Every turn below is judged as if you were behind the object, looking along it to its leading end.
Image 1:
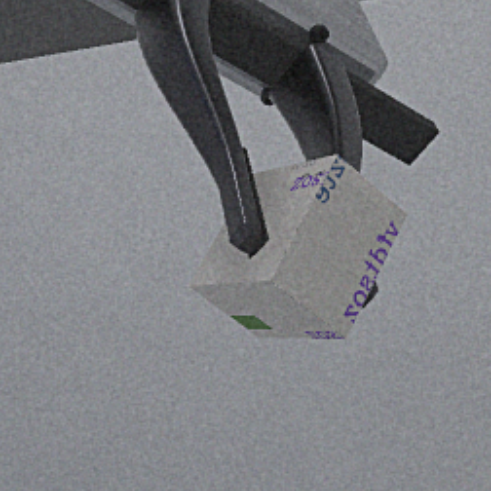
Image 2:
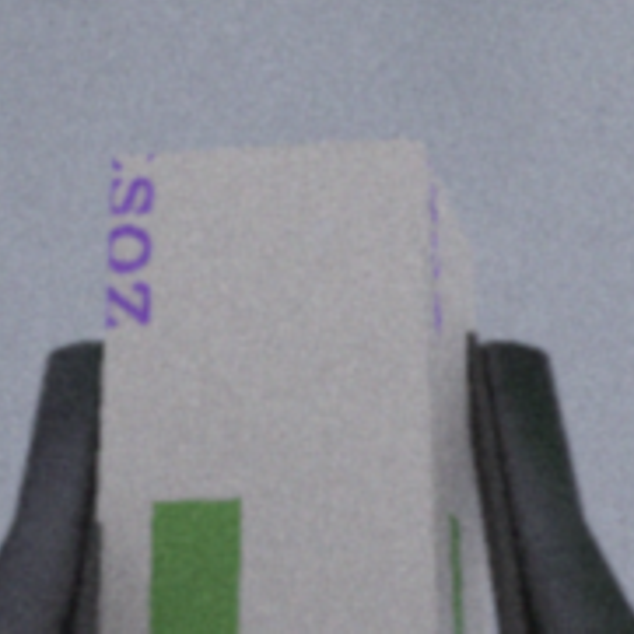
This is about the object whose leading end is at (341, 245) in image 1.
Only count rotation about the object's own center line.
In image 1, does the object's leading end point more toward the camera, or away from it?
toward

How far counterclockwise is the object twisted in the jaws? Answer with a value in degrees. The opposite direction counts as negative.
11
